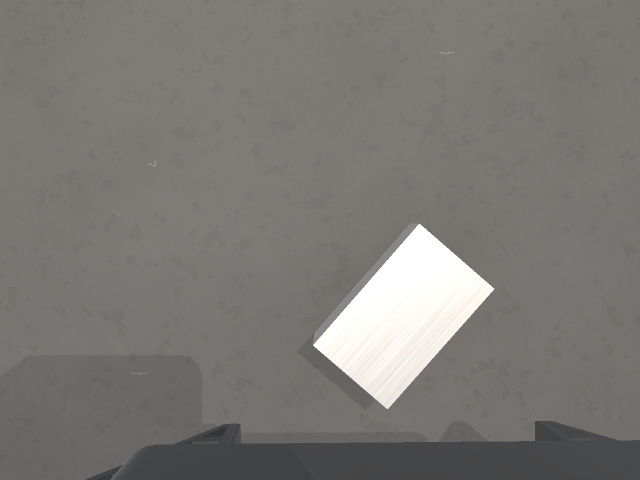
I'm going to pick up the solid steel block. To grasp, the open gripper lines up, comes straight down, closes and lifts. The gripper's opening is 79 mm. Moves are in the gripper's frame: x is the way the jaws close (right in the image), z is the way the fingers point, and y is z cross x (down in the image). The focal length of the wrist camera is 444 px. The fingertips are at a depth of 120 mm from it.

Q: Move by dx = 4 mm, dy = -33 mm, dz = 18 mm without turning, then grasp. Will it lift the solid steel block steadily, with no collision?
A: No.
